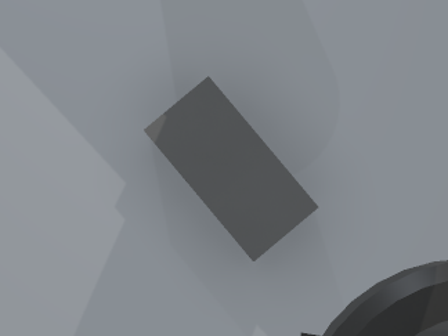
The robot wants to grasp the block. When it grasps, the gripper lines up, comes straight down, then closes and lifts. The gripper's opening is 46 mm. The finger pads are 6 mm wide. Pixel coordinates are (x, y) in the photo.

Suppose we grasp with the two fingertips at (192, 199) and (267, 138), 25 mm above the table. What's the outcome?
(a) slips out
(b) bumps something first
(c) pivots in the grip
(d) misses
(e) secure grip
e
